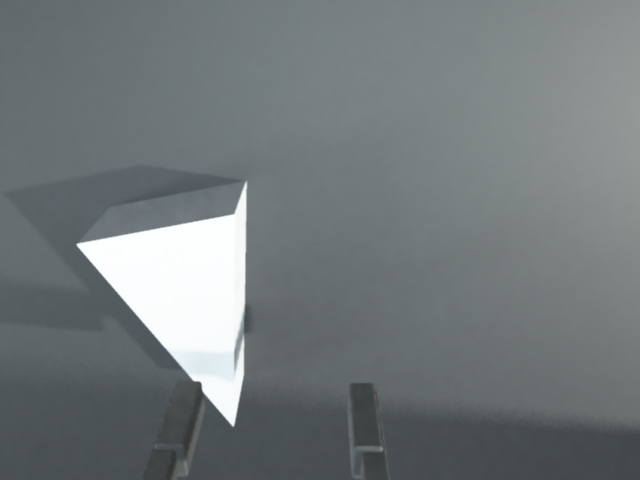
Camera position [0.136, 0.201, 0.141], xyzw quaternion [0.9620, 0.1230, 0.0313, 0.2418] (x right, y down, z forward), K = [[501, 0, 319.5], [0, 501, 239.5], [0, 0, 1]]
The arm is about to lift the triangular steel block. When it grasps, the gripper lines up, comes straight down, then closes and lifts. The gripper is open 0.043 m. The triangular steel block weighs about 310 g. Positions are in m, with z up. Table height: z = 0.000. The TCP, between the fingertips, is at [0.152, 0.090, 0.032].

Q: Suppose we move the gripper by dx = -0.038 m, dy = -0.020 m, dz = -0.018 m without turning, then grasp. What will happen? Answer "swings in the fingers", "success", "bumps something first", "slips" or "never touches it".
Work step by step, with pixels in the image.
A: Open fingertips: [95, 376] and [222, 377]
Their height above the table: 0.013 m
Way in: a finger hits the triangular steel block at [219, 388].
Answer: bumps something first
